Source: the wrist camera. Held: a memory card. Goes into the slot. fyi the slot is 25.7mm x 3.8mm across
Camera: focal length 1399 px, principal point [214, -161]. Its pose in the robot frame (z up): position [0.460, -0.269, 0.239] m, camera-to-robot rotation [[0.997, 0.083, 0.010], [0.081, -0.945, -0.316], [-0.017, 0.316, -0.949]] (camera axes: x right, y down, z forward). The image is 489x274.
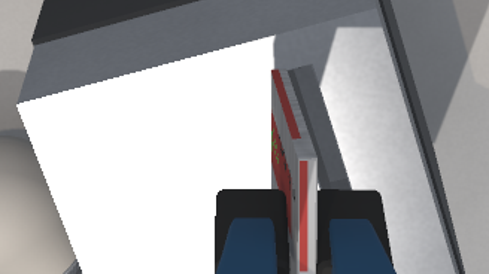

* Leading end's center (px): [278, 157]
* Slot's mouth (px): [323, 151]
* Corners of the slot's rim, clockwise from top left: [283, 72], [311, 65], [362, 226], [335, 233]
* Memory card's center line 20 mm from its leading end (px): [295, 219]
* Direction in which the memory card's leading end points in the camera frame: [-0.05, -0.14, 0.99]
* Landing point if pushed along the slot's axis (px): [277, 137]
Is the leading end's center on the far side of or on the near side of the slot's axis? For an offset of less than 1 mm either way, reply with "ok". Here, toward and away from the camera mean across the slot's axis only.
Near side
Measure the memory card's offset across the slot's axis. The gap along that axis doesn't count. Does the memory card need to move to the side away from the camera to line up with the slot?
Yes
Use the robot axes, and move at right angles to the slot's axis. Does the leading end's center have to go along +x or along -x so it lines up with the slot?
+x
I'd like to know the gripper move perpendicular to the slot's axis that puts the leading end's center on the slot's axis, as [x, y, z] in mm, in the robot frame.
[6.4, -1.5, 0.0]
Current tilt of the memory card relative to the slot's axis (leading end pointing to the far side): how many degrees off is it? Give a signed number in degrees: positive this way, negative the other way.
10
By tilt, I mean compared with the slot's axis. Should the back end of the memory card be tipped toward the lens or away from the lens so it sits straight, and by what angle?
Away from the lens, 10°
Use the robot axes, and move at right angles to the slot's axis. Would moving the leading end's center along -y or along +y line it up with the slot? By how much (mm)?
-y, 1 mm
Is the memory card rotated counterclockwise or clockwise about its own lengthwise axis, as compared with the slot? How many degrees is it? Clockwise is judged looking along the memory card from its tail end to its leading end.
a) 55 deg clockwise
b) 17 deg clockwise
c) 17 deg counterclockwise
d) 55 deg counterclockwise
b
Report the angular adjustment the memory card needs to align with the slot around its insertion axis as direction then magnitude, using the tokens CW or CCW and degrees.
CCW 17
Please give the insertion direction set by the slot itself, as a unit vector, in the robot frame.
[0.00, 0.00, -1.00]
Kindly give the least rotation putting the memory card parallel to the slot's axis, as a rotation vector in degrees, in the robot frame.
[11, -3, 0]
